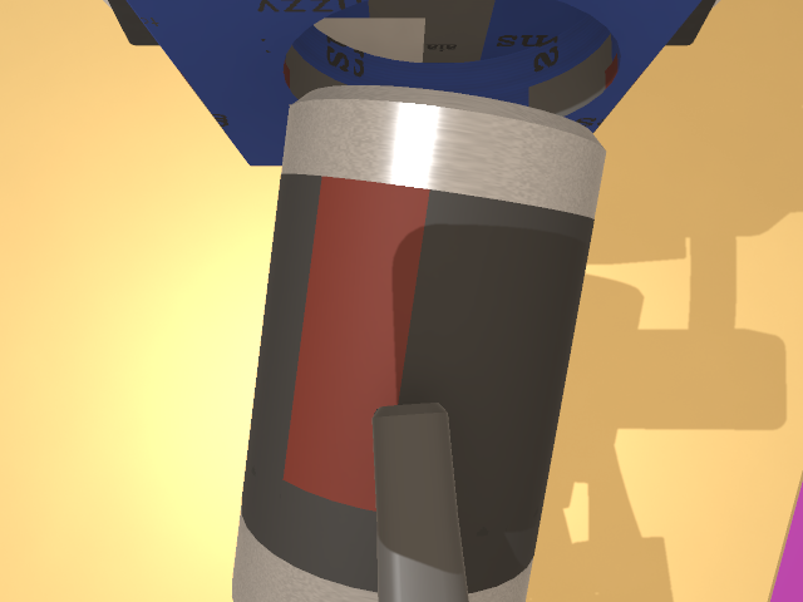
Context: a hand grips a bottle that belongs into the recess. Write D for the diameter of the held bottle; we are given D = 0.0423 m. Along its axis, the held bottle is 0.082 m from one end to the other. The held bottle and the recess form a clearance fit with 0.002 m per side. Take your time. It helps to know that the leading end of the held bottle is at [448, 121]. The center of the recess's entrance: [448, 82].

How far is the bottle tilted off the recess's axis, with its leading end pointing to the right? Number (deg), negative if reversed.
9
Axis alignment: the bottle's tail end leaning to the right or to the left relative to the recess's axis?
Left
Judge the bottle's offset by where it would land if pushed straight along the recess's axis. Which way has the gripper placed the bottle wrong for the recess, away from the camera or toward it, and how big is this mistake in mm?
Toward the camera, 3 mm.
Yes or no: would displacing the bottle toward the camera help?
No
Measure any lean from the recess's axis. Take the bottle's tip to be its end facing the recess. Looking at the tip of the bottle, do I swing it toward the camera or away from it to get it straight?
Away
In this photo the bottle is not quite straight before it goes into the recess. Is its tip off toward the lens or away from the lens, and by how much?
Toward the lens, 12°
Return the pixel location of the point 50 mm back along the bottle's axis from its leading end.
[395, 471]
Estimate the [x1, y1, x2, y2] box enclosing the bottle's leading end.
[306, 85, 591, 147]
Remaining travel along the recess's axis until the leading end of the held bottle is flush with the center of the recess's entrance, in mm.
7 mm
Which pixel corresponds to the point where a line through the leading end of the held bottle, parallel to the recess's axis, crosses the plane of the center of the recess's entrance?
[447, 71]
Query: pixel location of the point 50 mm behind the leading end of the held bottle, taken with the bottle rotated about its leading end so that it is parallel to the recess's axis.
[451, 499]
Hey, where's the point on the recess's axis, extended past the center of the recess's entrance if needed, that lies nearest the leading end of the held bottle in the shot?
[449, 130]
